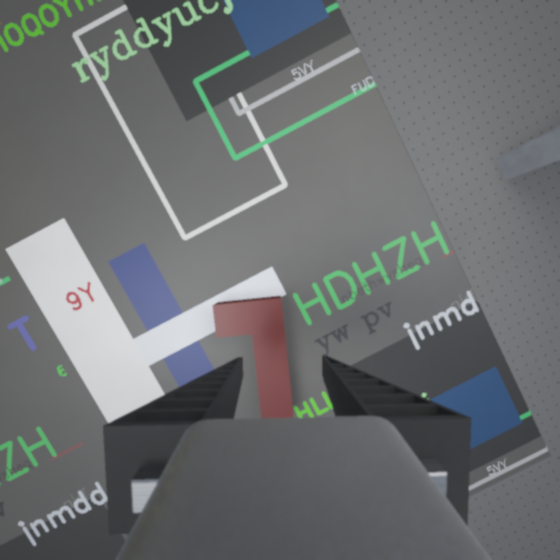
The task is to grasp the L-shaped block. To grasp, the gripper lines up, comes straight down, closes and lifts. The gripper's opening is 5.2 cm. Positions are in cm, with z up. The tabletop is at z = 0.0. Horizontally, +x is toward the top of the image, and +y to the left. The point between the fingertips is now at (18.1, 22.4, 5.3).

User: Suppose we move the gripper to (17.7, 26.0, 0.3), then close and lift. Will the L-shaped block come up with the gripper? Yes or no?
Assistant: No
